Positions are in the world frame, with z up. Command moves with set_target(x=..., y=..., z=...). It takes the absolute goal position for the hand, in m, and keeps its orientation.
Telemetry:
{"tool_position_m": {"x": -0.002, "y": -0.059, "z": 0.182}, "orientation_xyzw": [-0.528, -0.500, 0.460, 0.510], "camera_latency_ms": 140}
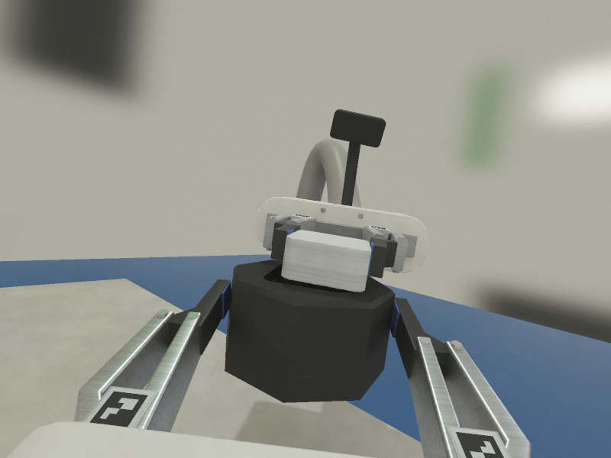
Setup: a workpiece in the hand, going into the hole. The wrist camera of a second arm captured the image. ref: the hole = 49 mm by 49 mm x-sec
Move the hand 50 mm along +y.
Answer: set_target(x=-0.002, y=-0.009, z=0.182)
